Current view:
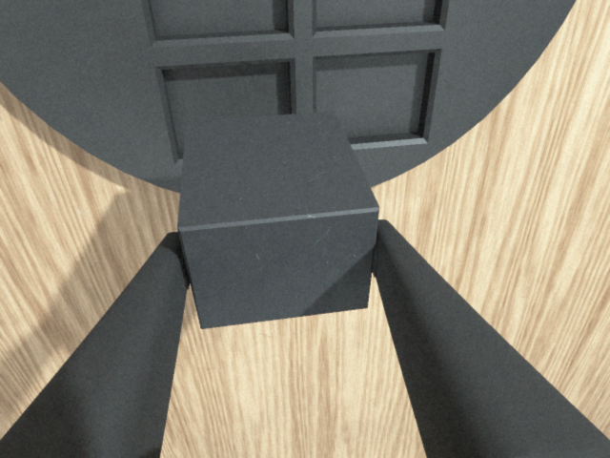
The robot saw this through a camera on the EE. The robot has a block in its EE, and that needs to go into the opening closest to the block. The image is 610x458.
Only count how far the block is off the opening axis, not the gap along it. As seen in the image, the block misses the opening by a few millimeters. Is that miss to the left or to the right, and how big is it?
To the right, 10.3 mm

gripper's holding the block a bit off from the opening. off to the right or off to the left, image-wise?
to the right

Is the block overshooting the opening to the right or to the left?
right

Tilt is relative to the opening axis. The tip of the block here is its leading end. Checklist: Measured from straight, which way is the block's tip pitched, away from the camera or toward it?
The tip is pitched 3.5° toward the camera.

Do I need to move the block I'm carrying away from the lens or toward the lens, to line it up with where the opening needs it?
I need to move it toward the lens.

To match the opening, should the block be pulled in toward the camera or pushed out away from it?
Pulled in

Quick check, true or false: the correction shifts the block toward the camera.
True
